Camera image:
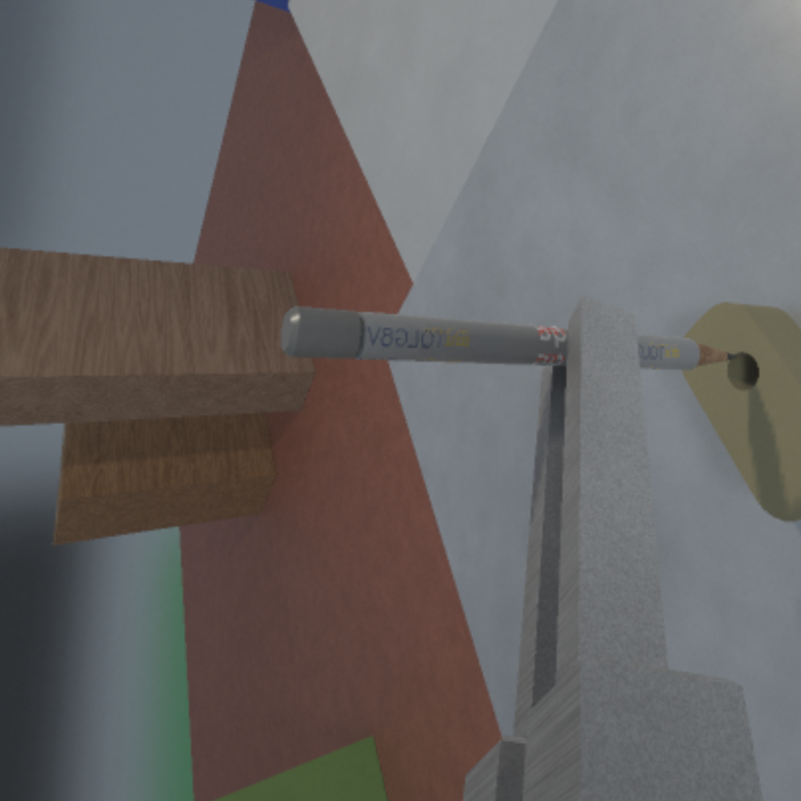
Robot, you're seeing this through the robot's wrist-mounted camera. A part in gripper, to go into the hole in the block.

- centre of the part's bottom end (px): (735, 356)
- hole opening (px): (742, 371)
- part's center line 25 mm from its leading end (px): (678, 353)
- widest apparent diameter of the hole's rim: 39 px
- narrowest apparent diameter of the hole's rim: 32 px
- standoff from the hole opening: 6 mm
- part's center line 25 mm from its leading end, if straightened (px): (681, 356)
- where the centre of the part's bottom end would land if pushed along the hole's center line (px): (747, 356)
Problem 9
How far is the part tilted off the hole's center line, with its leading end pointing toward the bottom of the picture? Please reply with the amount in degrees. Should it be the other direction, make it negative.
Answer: 2
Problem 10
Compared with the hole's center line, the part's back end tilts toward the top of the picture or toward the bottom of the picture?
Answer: up
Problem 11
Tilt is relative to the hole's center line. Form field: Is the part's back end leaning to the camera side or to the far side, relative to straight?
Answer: The back end leans 2° to the far side.
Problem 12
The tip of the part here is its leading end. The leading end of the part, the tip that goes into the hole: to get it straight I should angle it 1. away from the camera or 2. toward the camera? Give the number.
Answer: 1
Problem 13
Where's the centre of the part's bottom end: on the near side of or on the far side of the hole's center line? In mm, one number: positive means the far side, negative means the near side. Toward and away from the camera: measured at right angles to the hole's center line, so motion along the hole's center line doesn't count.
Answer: -2
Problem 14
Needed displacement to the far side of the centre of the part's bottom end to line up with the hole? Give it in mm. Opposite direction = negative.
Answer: 2
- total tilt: 3°
